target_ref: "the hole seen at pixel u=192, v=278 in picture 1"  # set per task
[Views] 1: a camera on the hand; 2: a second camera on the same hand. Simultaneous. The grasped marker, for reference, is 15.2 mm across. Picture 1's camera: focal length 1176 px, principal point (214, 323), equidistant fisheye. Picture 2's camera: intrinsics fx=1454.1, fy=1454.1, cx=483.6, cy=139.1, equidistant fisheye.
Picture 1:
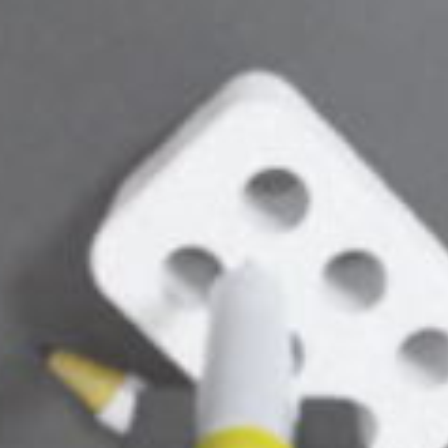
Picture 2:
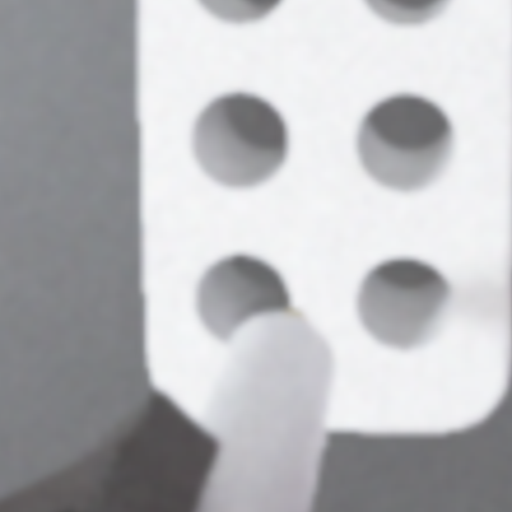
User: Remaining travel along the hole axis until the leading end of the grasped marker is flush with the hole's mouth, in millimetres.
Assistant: Unclear from this far: probably 7 to 36 mm. A closer look would help.
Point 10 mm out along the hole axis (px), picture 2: (403, 321)
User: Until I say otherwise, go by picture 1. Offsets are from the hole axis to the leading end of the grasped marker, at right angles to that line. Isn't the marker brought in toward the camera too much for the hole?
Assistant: Yes
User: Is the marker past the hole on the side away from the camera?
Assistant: No
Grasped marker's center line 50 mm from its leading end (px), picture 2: (261, 427)
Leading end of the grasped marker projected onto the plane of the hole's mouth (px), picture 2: (308, 285)
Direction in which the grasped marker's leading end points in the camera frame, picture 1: [0.04, -0.34, 0.94]
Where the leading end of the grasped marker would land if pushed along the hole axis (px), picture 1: (249, 241)
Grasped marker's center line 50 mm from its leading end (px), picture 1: (246, 344)
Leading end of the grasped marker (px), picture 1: (249, 261)
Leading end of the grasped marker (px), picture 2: (299, 310)
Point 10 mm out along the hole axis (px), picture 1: (189, 291)
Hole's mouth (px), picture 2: (404, 304)
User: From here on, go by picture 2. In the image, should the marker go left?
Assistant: No
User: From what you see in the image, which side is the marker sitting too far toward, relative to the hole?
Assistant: The left
